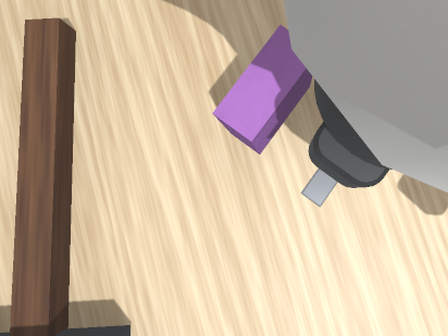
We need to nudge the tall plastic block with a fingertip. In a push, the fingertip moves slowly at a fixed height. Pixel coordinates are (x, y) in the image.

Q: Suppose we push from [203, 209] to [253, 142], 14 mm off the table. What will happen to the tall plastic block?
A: It slides along with almost no turn.
